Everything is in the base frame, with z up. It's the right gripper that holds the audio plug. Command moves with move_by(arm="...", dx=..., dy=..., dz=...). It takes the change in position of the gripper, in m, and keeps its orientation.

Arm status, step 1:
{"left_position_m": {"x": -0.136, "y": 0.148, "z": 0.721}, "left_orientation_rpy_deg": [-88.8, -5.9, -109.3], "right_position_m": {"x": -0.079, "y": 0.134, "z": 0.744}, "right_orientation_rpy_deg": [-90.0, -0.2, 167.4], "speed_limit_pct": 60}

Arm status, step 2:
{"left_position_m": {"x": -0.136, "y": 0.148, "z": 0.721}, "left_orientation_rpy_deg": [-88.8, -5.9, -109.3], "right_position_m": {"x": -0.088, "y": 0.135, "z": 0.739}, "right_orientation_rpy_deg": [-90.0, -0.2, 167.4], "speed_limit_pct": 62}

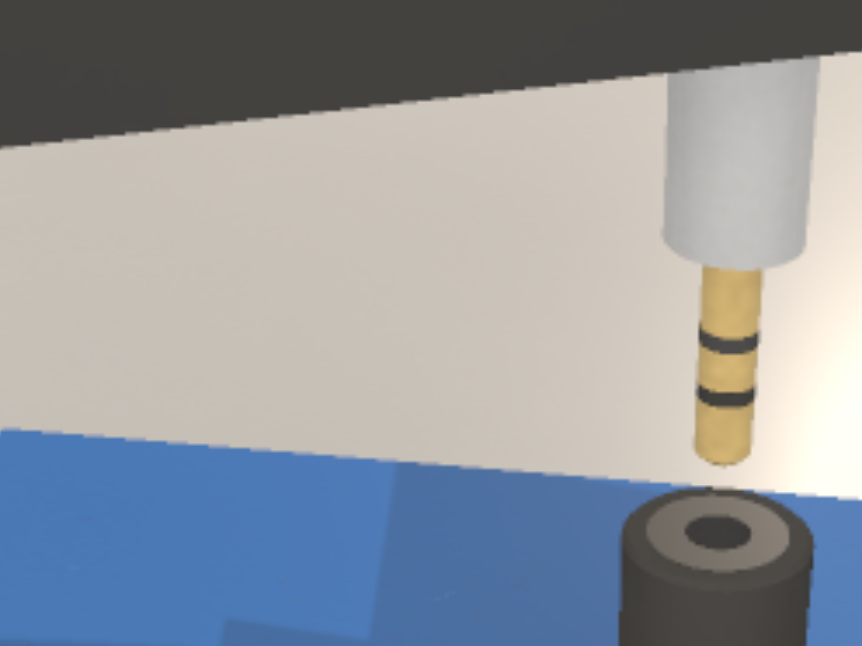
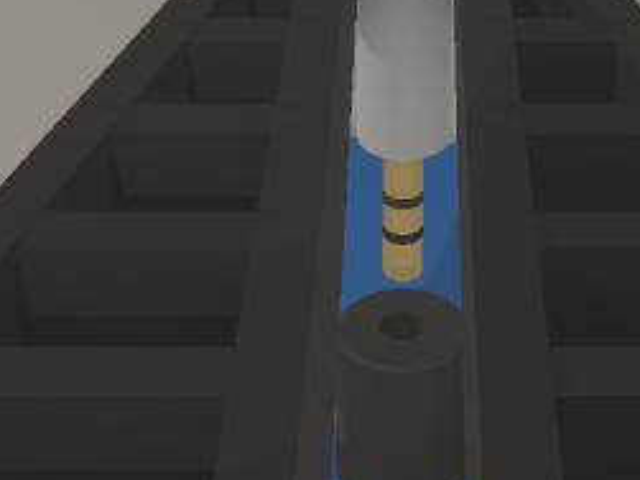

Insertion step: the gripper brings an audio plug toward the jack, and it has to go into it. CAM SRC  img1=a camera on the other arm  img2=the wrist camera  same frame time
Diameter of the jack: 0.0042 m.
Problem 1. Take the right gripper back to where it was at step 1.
move_by(arm="right", dx=0.009, dy=-0.001, dz=0.005)
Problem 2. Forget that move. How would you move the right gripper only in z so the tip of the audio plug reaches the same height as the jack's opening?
move_by(arm="right", dx=0.000, dy=0.000, dz=-0.005)
